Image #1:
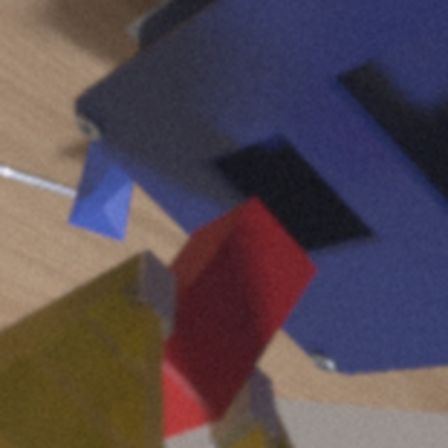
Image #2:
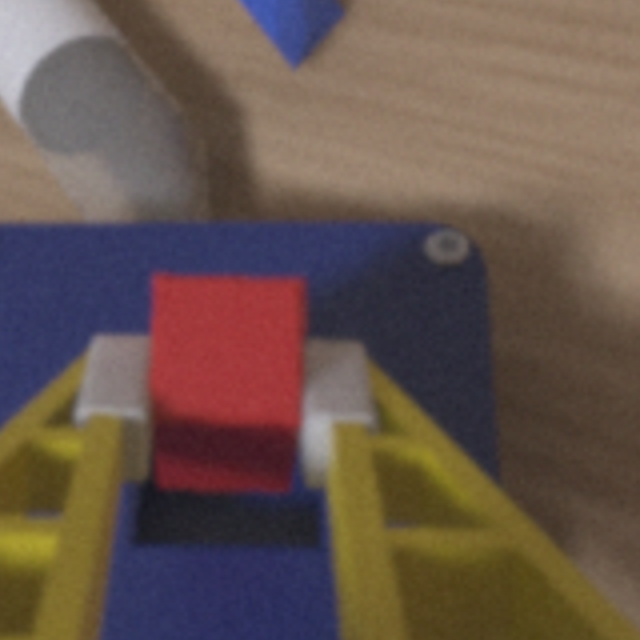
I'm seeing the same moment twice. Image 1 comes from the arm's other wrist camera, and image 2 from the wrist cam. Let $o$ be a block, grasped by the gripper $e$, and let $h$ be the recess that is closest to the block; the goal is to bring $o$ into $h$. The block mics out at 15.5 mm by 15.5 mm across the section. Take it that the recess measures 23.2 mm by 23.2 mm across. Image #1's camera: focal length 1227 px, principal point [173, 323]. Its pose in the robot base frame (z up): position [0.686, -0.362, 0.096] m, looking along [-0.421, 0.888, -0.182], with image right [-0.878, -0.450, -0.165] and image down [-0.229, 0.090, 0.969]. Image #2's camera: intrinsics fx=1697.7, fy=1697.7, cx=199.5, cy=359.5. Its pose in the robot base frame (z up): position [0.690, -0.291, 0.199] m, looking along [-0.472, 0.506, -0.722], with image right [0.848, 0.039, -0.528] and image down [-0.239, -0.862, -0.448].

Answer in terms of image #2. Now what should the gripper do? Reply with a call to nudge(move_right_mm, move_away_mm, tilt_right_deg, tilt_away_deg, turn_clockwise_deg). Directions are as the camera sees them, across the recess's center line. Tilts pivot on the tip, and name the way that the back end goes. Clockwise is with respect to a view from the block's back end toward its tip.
nudge(0.2, 1.5, -2, 15, 0)
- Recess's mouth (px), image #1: [287, 200]
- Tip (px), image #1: [257, 246]
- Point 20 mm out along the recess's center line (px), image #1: [221, 289]
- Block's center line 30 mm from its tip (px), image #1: [168, 373]
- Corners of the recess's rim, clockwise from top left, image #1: [206, 165], [278, 134], [375, 238], [296, 258]
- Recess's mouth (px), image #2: [230, 457]
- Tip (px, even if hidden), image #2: [226, 428]
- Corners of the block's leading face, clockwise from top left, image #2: [170, 370], [285, 373], [283, 486], [165, 483]
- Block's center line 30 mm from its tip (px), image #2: [227, 361]
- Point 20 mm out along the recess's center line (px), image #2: [223, 379]
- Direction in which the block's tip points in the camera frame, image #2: [0.01, 0.27, 0.96]
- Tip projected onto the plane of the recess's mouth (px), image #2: [229, 468]
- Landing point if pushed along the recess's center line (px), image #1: [292, 199]

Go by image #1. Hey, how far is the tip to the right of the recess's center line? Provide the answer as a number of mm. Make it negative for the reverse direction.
+0.5

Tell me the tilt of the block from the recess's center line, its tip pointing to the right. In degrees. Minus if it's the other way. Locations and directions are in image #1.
-2

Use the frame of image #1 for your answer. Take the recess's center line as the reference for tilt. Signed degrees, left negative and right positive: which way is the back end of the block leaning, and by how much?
+2°
